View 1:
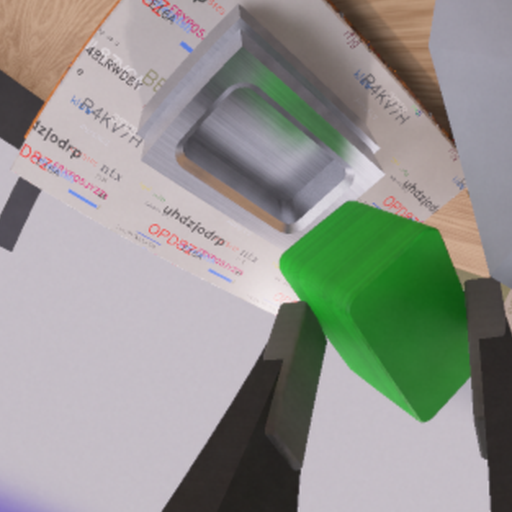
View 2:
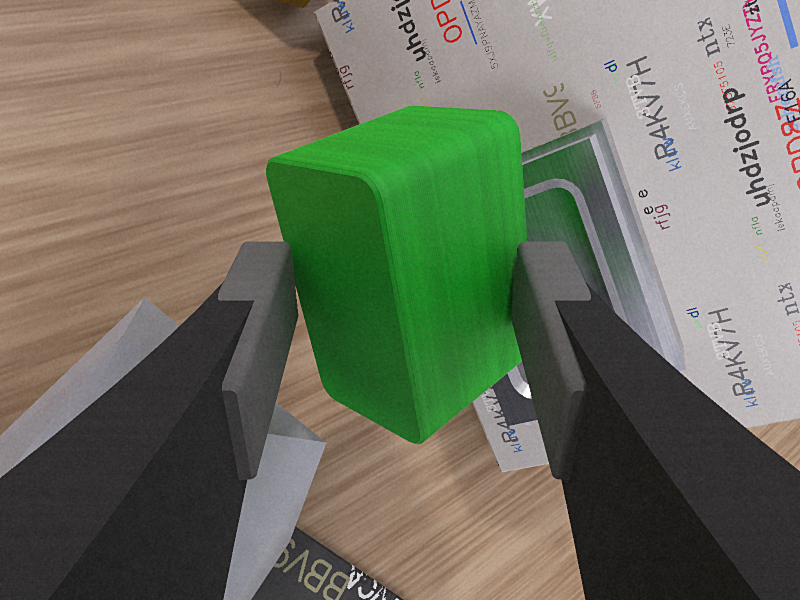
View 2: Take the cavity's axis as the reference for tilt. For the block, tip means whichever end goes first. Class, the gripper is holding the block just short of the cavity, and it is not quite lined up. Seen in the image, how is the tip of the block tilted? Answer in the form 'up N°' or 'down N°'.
up 14°
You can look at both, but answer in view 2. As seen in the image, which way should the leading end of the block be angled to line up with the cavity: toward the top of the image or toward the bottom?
bottom
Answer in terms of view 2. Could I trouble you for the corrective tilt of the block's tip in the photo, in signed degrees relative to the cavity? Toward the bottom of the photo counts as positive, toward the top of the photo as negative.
+14°
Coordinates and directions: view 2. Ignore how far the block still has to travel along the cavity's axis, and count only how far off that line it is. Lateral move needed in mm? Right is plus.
8.4 mm
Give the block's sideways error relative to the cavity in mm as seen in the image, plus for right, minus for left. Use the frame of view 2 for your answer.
-8.4 mm
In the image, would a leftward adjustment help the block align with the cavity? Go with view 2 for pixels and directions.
No
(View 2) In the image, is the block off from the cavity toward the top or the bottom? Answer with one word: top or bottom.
top
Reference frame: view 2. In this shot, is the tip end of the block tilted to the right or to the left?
It's tilted to the right.
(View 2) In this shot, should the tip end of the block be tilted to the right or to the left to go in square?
It should be tilted to the left.
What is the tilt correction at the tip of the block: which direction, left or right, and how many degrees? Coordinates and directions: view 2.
Left, 25°
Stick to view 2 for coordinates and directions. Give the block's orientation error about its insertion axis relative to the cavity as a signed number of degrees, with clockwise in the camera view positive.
22°
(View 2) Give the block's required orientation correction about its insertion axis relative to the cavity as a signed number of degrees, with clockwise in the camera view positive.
-22°
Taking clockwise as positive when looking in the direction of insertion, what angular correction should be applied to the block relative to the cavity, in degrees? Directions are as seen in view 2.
-22°
